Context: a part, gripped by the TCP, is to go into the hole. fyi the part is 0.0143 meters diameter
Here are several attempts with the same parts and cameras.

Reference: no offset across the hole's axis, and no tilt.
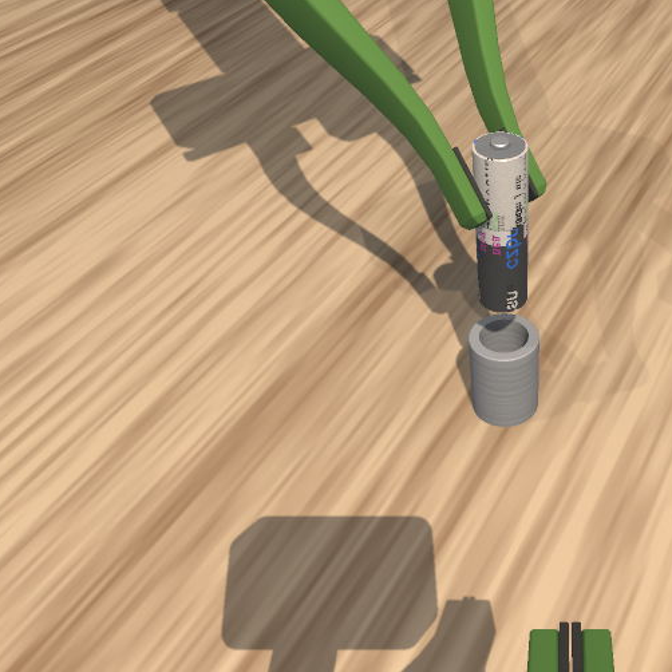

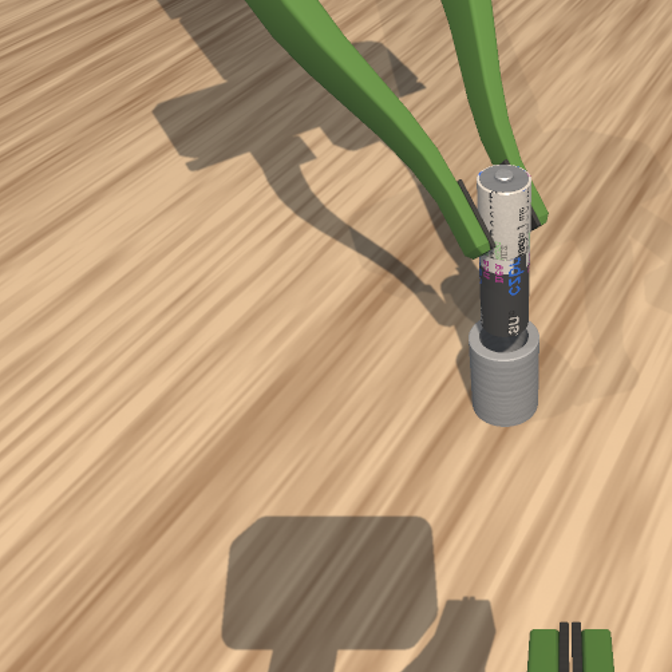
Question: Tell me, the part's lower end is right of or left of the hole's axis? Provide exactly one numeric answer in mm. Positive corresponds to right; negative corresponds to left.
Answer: 0
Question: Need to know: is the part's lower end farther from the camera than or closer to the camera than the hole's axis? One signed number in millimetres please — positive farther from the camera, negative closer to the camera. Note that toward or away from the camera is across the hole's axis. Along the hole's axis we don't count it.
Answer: 0
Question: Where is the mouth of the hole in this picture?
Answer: (503, 335)

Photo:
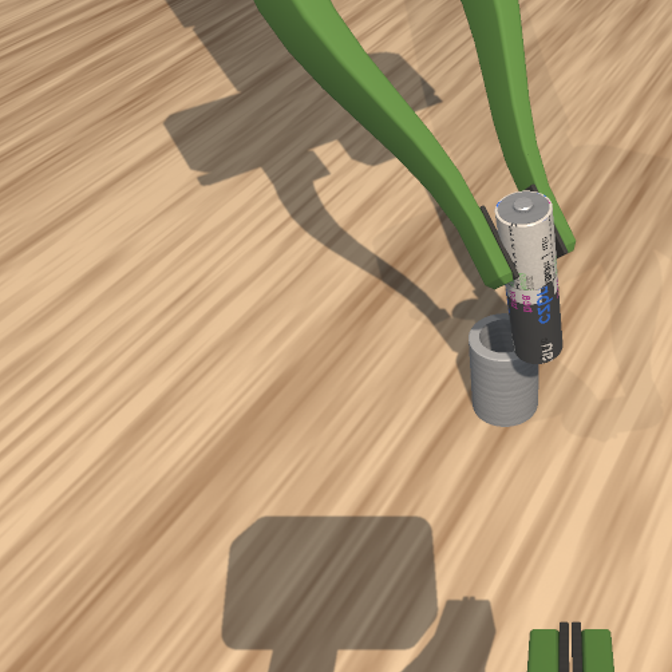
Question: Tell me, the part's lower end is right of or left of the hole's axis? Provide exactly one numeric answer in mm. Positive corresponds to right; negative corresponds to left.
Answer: +10
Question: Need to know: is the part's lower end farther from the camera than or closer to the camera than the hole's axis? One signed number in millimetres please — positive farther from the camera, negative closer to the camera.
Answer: -12
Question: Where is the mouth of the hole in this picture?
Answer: (503, 335)

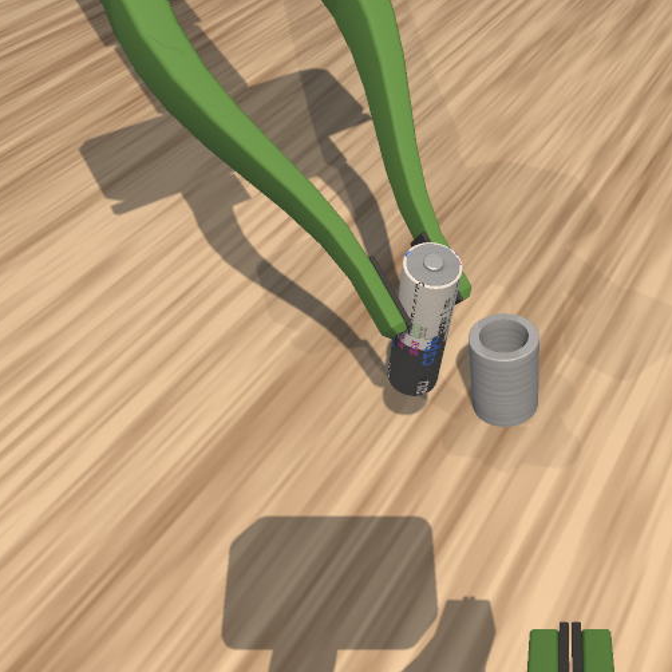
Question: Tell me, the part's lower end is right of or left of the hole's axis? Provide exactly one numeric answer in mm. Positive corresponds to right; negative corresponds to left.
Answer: -28
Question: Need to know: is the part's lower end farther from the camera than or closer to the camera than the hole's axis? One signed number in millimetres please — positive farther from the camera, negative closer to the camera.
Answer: -16
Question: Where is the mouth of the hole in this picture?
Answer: (503, 335)

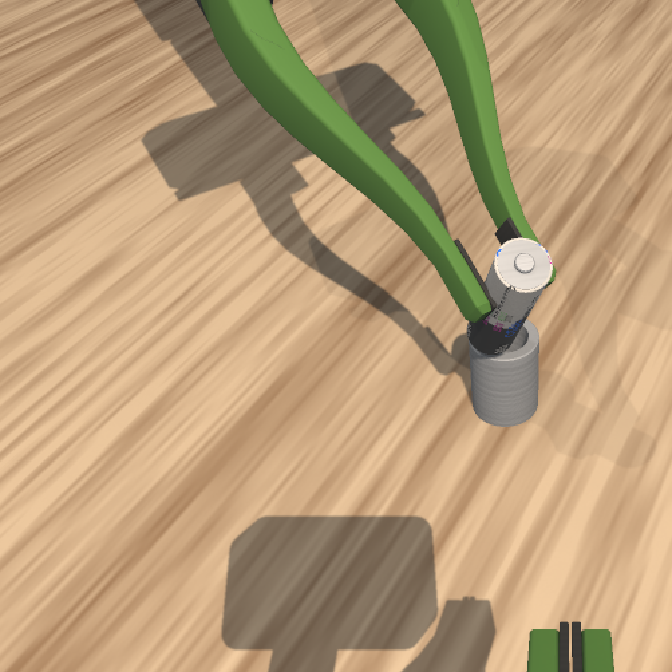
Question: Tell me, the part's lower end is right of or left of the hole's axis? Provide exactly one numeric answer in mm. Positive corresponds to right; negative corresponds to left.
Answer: -4
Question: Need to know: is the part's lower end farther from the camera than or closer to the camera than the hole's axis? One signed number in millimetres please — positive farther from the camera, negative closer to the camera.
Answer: -6
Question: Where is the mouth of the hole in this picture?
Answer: (503, 335)

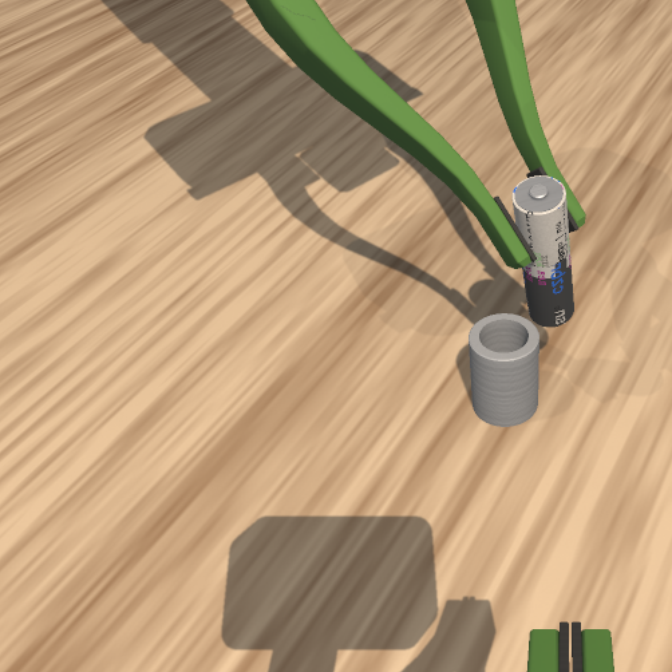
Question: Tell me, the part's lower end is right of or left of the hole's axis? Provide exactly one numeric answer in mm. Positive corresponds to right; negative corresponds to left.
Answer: +15
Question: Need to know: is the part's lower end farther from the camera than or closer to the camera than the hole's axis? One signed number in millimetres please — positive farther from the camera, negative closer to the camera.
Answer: +9
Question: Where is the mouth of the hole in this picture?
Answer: (503, 335)

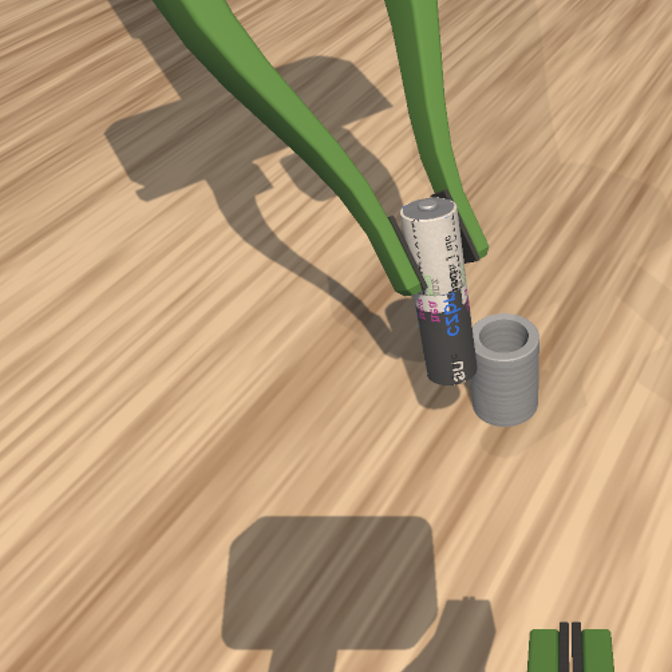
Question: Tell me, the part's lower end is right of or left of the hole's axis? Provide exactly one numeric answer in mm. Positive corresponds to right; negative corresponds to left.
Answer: -16
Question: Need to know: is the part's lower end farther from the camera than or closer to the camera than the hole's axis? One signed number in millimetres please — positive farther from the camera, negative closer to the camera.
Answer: -20
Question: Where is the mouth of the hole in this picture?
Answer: (503, 335)

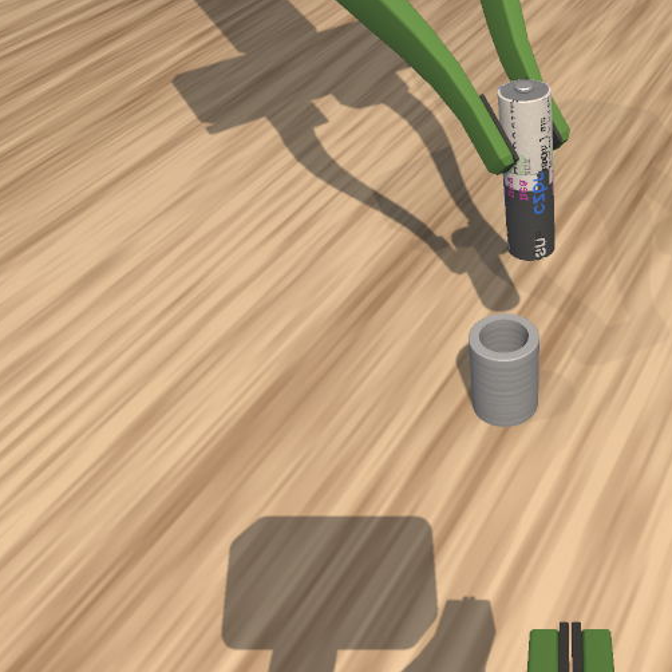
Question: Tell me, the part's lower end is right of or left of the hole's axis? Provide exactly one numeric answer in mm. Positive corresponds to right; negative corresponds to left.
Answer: +8
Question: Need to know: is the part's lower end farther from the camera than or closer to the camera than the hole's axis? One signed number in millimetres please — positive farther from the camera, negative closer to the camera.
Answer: +17
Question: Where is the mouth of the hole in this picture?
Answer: (503, 335)
